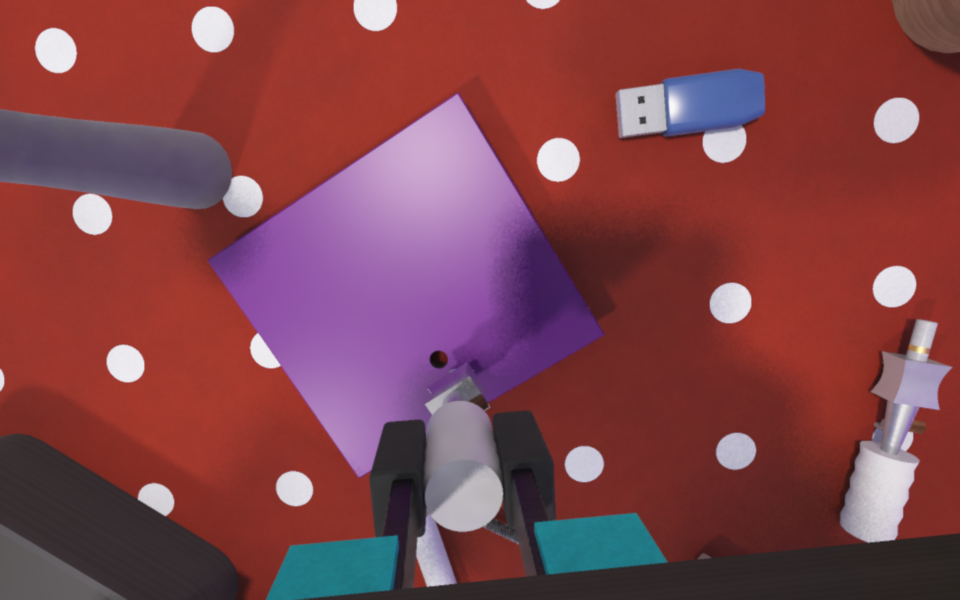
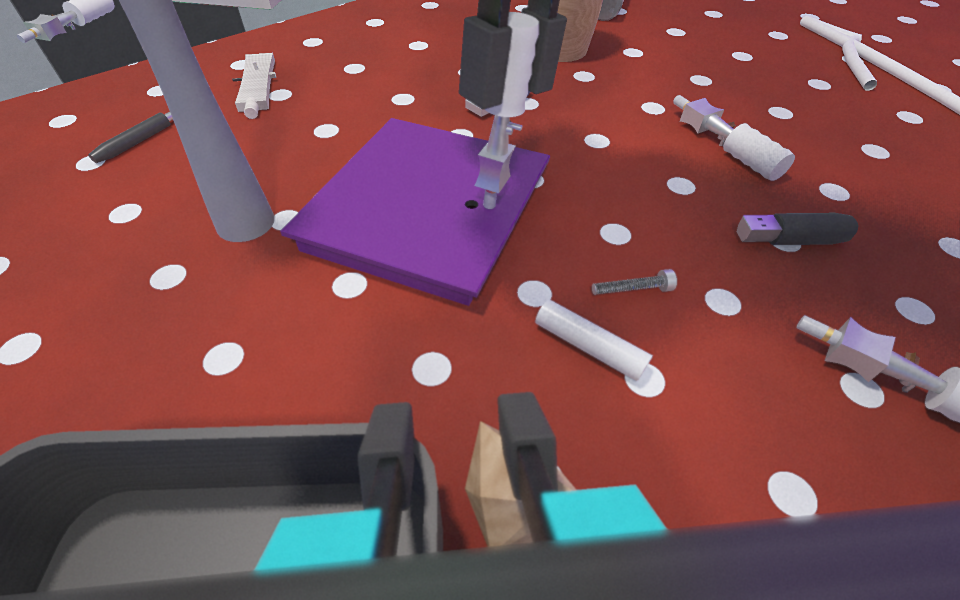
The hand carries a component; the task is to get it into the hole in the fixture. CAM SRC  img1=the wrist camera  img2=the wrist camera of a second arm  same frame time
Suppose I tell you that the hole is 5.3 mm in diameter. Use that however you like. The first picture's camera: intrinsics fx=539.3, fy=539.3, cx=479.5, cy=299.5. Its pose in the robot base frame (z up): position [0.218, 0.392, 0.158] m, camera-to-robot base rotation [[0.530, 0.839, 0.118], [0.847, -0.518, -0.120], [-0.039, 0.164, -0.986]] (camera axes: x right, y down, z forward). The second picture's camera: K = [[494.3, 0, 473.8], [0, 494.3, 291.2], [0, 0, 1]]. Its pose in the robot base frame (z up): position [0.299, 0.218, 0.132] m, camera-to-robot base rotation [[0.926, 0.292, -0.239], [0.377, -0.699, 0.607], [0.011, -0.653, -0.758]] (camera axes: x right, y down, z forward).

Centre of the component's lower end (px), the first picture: [455, 376]

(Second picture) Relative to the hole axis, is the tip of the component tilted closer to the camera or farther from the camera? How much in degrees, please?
Closer, 4 degrees

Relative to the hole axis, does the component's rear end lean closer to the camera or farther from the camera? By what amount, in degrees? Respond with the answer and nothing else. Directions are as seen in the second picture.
Farther, 4 degrees
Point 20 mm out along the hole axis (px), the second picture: [472, 159]
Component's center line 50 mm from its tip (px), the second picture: [508, 71]

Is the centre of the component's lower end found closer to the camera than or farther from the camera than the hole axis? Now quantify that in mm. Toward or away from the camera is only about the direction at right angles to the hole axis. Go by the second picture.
Closer, 0.9 mm
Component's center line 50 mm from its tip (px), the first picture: [461, 455]
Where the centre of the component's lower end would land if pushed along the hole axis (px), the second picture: [489, 206]
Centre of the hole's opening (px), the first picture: [438, 359]
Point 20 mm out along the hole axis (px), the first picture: [429, 381]
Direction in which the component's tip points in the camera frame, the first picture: [-0.07, -0.17, 0.98]
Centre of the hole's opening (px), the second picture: [471, 204]

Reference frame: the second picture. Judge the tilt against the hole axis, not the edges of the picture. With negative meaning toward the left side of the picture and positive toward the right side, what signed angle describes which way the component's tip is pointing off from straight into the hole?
-5°
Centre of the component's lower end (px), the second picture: [489, 205]
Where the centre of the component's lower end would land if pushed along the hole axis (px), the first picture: [455, 375]

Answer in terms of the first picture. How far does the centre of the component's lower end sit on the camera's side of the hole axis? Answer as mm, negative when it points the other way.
-2.9

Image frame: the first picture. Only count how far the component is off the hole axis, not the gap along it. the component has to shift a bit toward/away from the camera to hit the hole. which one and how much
toward, 2.9 mm
